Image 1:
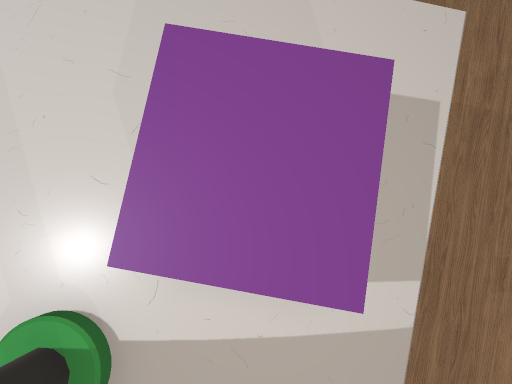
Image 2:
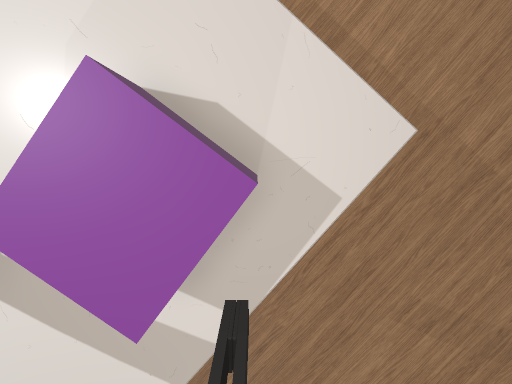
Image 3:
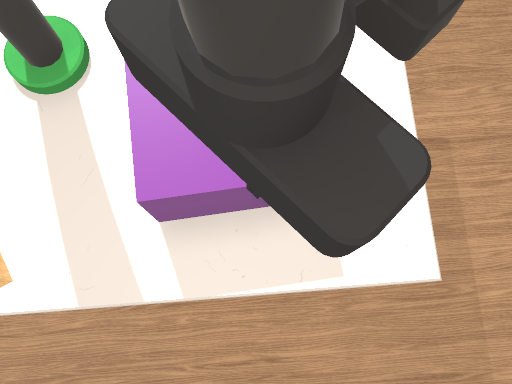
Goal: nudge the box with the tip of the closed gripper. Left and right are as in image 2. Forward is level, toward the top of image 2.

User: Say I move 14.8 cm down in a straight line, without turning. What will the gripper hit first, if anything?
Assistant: Nothing
